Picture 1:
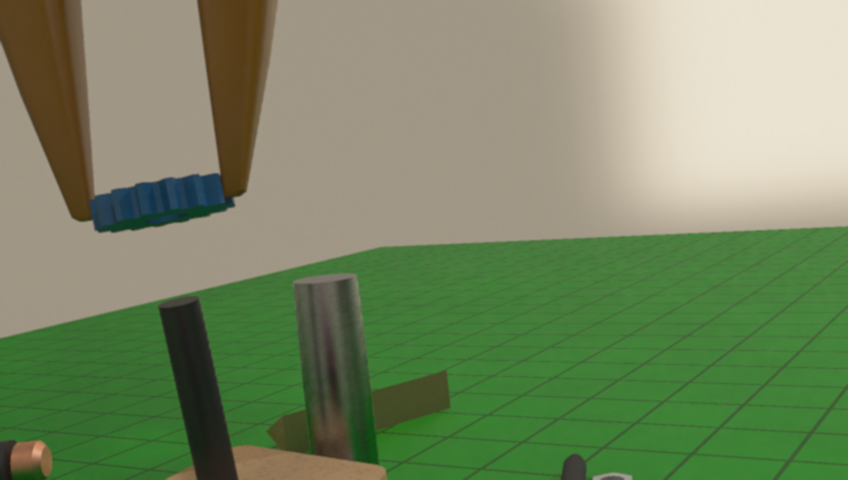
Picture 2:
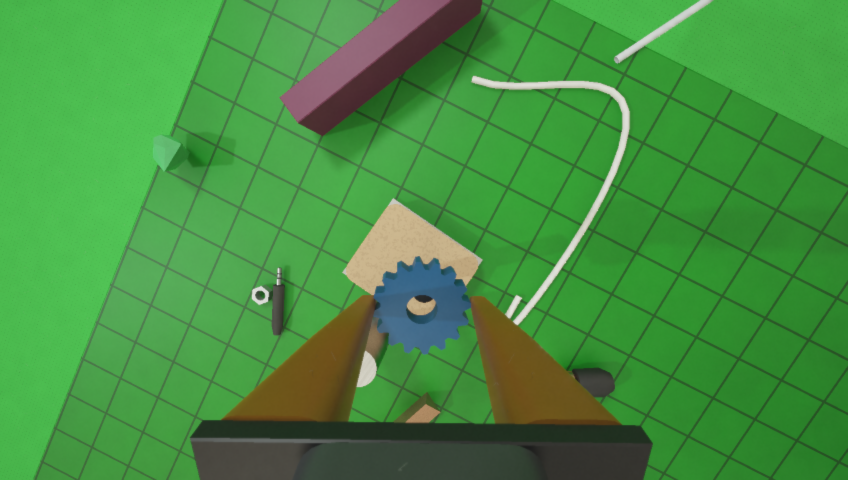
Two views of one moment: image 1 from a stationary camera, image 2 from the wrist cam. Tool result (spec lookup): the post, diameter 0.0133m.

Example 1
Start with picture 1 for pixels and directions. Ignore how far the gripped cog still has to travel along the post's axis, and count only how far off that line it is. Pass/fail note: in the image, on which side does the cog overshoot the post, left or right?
Right
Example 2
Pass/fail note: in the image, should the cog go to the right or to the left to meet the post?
To the left
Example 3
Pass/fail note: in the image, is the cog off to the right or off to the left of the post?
Off to the right
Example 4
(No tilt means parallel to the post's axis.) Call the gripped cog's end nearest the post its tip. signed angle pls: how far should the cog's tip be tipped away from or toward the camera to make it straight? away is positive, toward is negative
+12°
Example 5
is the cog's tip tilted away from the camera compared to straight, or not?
no
